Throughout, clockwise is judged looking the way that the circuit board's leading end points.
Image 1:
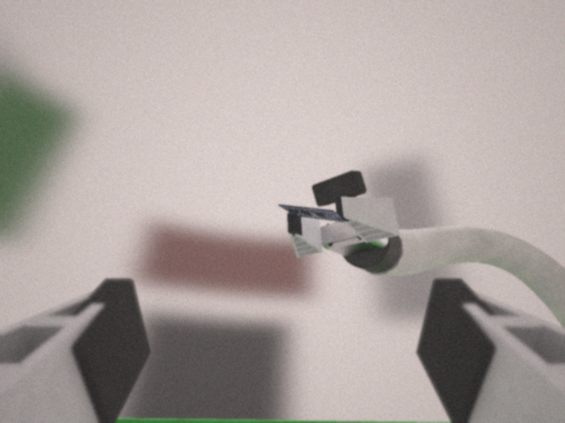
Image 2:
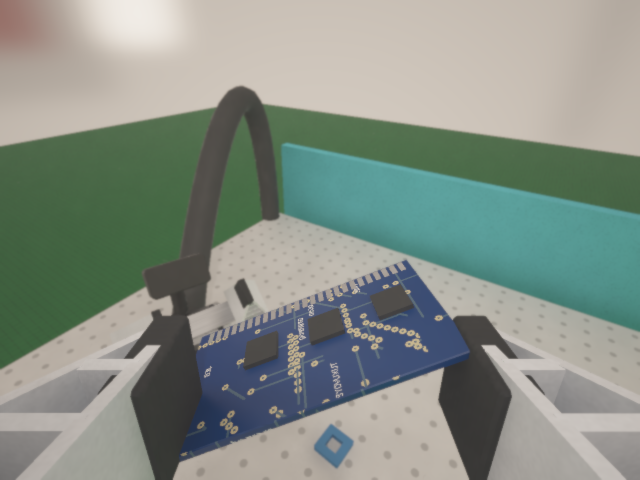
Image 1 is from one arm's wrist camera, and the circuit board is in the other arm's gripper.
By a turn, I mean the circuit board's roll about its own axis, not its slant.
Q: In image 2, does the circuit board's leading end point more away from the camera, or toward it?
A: Away
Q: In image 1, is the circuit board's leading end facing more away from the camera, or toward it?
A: Toward
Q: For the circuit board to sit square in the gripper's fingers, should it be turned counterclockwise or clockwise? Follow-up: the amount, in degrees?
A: 21° clockwise
